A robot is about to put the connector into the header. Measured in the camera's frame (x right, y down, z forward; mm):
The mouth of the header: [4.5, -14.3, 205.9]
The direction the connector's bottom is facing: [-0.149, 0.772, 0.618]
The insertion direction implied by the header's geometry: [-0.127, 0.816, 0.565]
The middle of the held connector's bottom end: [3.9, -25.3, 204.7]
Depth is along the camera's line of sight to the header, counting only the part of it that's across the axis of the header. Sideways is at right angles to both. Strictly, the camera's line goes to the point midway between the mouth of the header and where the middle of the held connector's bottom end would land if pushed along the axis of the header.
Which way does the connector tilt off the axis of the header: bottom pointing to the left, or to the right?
Left
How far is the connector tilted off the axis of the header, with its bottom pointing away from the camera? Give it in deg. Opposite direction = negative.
4
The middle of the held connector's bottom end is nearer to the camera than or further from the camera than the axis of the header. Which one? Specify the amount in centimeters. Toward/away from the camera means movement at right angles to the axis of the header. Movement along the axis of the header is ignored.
Further, 0.52 cm
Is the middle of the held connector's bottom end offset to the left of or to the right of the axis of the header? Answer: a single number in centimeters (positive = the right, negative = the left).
-0.23
